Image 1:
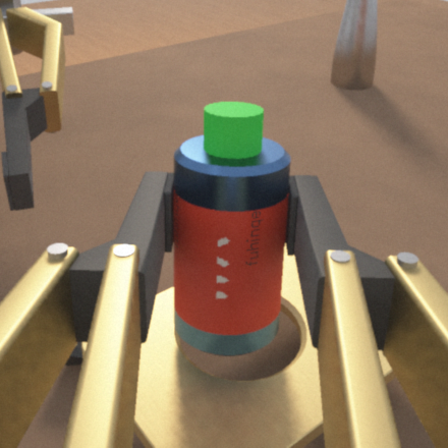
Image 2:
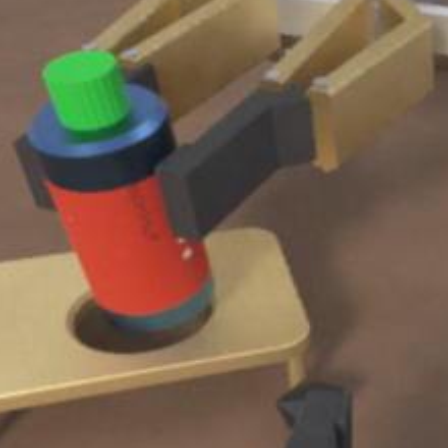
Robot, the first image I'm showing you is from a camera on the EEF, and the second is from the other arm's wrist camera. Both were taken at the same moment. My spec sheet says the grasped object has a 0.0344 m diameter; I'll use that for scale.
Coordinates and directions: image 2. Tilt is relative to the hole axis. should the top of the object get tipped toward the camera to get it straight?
no
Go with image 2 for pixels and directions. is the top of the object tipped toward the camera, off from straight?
yes
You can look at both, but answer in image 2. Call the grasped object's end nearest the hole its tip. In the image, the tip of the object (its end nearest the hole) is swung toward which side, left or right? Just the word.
right
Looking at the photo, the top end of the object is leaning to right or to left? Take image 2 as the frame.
left
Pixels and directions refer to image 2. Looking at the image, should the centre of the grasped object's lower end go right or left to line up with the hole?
Left
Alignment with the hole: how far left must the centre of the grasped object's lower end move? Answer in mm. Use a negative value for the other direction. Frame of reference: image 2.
5.5
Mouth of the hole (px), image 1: x=240, y=327
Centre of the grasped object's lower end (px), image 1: x=226, y=325
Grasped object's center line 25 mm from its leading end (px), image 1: x=228, y=258
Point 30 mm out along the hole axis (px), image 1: x=243, y=255
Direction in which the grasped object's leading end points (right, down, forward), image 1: [-0.02, 0.94, 0.33]
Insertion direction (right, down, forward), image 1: [-0.01, 0.89, 0.46]
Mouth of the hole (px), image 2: x=142, y=309
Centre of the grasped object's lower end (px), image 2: x=159, y=299
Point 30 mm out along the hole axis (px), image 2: x=122, y=221
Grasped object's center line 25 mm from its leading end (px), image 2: x=136, y=231
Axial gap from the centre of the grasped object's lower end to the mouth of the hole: 3.4 mm
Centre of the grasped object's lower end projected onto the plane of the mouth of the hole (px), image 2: x=161, y=308
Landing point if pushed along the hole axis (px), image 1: x=226, y=333
